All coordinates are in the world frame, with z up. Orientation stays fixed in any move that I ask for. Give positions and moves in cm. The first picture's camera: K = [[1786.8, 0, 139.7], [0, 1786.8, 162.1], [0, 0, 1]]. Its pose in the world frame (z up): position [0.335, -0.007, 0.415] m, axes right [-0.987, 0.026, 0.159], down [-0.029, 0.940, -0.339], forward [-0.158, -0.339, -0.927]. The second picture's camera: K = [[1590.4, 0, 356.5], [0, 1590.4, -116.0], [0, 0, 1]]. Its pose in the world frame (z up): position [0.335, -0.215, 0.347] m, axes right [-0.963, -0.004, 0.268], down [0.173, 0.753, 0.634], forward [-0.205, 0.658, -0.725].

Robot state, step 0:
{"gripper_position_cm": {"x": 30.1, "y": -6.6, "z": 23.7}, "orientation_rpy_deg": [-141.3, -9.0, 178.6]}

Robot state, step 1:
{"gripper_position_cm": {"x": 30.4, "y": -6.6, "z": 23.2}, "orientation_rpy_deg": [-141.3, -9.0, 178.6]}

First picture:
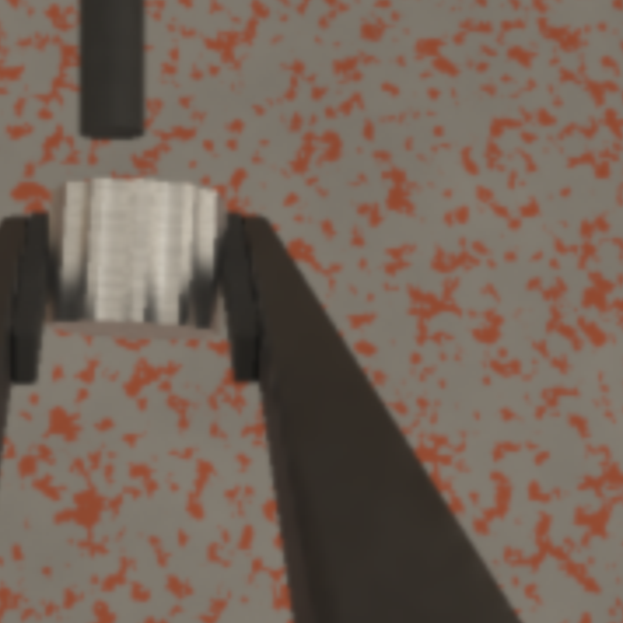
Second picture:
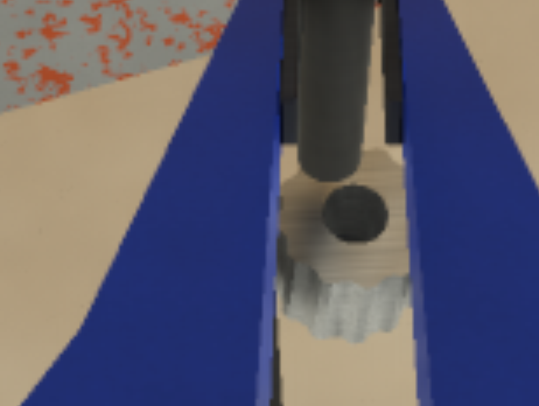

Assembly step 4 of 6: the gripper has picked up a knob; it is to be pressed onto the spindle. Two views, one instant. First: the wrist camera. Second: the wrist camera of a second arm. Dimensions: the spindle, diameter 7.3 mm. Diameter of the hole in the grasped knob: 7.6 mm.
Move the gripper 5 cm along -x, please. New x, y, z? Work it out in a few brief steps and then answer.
Now at {"x": 30.4, "y": -6.6, "z": 23.2}
Move by {"x": -5.0, "y": 0.0, "z": 0.0}
x: 30.4 - 5.0 = 25.4
y: -6.6 + 0.0 = -6.6
z: 23.2 + 0.0 = 23.2
So: {"x": 25.4, "y": -6.6, "z": 23.2}
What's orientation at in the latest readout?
[-141.3, -9.0, 178.6]
